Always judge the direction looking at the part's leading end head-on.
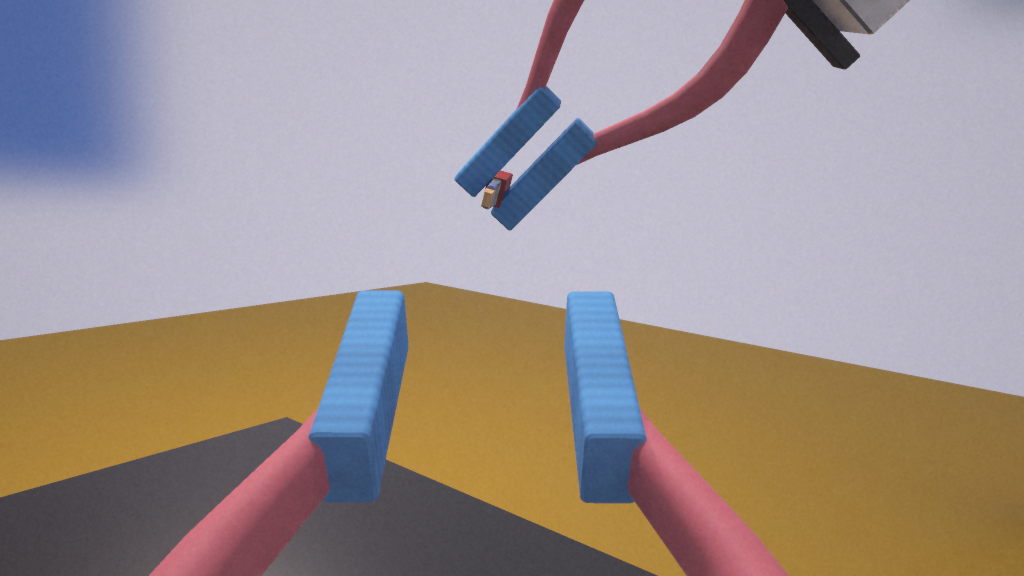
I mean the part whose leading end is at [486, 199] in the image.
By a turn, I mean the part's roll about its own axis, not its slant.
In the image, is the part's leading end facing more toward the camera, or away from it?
toward
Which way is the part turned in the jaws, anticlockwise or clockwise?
anticlockwise
